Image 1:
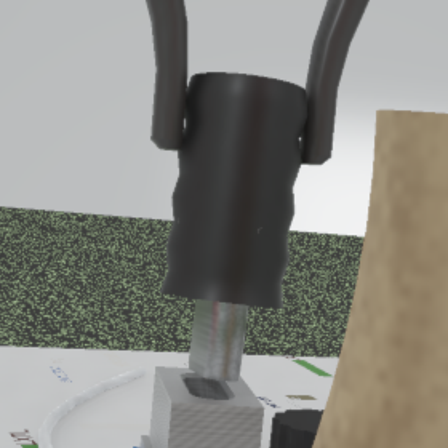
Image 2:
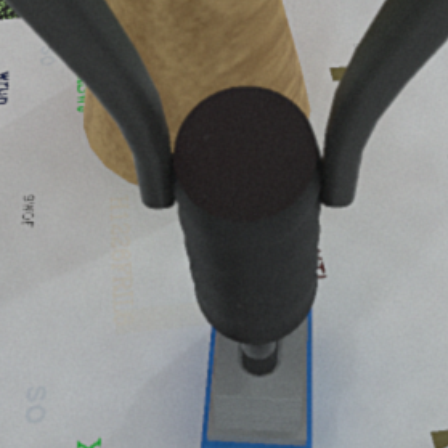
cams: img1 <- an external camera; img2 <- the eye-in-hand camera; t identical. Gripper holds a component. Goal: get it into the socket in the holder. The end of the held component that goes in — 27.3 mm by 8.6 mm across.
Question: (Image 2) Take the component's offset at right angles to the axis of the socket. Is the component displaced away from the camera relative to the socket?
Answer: Yes
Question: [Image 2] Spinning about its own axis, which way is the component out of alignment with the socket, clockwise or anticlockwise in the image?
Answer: It's out anticlockwise.
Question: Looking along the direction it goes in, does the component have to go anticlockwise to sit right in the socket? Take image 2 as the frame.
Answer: No
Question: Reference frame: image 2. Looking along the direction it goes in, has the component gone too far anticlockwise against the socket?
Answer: Yes
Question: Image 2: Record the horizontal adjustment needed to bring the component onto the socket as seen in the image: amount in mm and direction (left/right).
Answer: 0.8 mm right
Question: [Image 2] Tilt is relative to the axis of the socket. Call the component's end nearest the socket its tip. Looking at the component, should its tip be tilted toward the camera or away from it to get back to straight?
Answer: toward
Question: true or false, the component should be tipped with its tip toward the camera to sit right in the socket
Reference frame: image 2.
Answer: true
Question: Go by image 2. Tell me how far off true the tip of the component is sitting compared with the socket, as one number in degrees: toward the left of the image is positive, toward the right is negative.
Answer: -2.6°
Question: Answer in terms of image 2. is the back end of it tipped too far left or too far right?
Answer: left
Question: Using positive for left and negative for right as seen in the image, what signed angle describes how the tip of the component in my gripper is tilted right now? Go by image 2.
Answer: -2.6°
